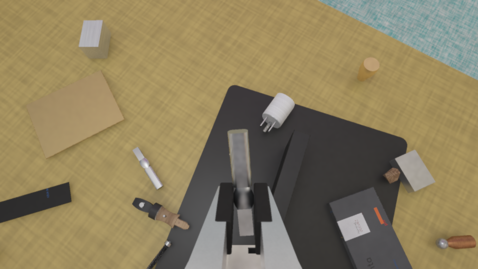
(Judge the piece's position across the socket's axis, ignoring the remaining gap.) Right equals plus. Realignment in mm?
5.4 mm

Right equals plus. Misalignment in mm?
-5.4 mm

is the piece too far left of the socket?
yes

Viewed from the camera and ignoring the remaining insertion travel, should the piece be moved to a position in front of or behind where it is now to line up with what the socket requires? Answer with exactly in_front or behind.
behind

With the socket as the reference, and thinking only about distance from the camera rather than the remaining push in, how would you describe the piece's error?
Closer to the camera than the target

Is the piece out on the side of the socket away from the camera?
No

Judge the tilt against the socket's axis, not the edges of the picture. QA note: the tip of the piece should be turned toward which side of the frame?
Left

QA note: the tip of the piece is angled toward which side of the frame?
Right
